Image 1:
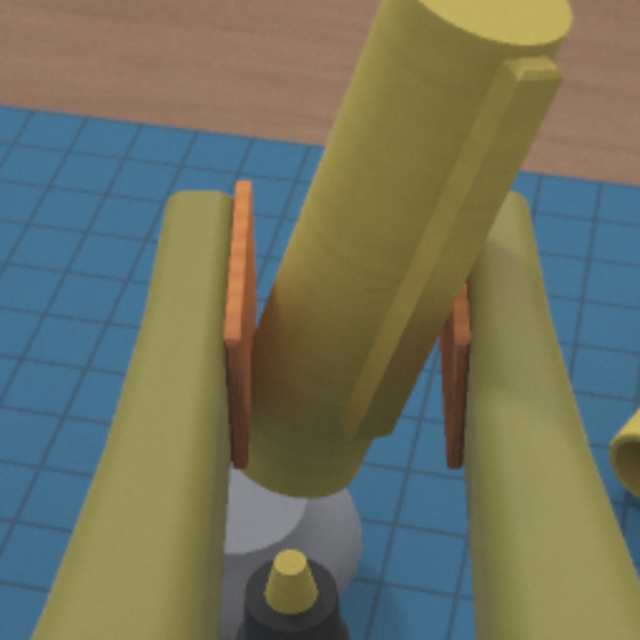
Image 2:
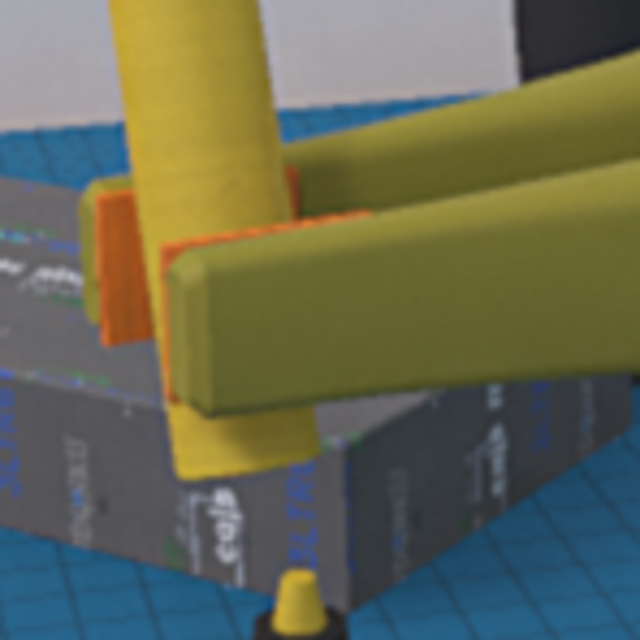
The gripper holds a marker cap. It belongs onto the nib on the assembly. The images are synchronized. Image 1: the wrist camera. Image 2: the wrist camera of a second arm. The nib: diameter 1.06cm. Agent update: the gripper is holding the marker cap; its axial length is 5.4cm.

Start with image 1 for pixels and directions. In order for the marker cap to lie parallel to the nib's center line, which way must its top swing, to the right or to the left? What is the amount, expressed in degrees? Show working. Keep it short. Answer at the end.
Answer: Lower end at [290, 443]
50 mm back along its center line: [469, 27]
If it were straight, that would be at [276, 1]
The difference has a component of 192.7 px to the right
At about 12.76 px/mm, that's 192.7 / 12.76 = 15.1 mm
Its top leans asin(15.1 / 50) = 18° that way, so its lower end points to the left
Answer: left, 18 deg
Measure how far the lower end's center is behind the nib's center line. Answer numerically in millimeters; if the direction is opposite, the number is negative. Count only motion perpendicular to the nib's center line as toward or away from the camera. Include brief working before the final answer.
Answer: Image 1: lower end at [290, 443], nib at [290, 562]
Image 2: lower end at [250, 467], nib at [298, 577]
Let g be the gap along the axis, d the offset away from image 1's camera, and s the offset to the right in image 1
s ≈ 0.4 mm
In image 1 it looks 11.4 mm out along the axis: 0.63 g + 0.78 d = 11.4
In image 2 it looks 10.8 mm out along the axis: 0.91 g - 0.17 d + 0.37 s = 10.8
Solving: g = 12.5 mm, d = 4.5 mm
Answer: +4.5
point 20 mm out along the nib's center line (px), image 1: [285, 423]
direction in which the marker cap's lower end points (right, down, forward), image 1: [-0.30, 0.72, 0.63]
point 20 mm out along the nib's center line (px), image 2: [291, 386]
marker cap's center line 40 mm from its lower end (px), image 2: [189, 63]
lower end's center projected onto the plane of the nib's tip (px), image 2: [254, 585]
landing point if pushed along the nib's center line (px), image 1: [293, 526]
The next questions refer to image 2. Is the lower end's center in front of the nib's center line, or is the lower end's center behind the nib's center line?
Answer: in front
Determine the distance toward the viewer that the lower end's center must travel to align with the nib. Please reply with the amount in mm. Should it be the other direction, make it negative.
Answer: -1.5
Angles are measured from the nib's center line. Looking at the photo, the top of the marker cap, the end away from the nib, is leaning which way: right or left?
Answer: left
